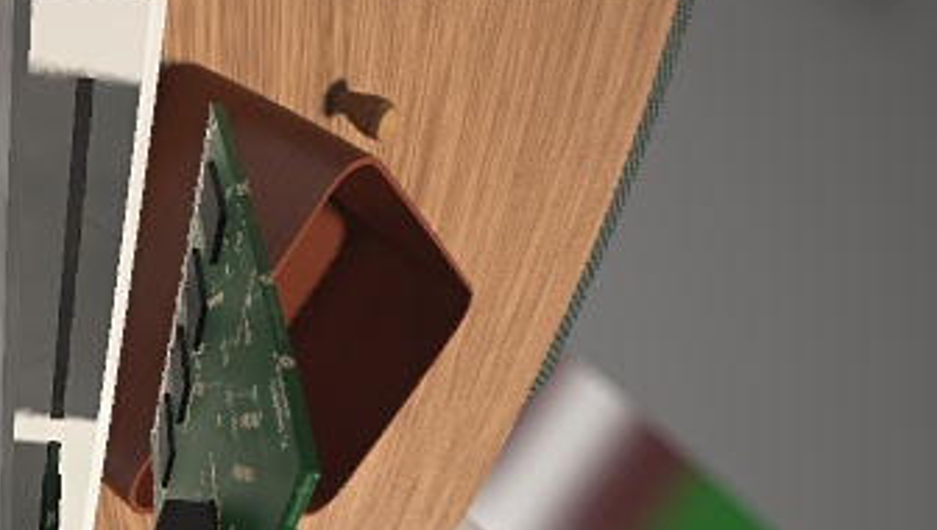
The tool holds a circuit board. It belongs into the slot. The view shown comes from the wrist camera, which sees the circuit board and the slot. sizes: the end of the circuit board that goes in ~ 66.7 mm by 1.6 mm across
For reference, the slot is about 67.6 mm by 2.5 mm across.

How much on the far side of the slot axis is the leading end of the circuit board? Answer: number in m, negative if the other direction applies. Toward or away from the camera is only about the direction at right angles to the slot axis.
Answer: 0.0032

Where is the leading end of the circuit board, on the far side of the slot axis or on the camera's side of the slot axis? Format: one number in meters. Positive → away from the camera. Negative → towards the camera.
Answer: 0.0032

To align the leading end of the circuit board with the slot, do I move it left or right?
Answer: Left

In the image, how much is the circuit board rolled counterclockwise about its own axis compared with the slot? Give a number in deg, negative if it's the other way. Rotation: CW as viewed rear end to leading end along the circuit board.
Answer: 0

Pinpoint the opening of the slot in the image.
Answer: [69, 271]

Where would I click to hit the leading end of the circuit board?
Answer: [183, 292]

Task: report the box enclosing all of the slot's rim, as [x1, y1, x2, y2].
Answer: [50, 79, 94, 418]

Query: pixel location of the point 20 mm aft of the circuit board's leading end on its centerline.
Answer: [193, 375]

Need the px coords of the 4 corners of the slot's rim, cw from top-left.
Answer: [76, 79], [94, 80], [63, 418], [50, 417]

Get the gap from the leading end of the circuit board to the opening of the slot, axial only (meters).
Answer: 0.0025

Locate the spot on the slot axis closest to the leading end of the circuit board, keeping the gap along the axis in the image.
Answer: [69, 280]

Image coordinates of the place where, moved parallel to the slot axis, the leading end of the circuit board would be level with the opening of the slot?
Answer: [182, 283]
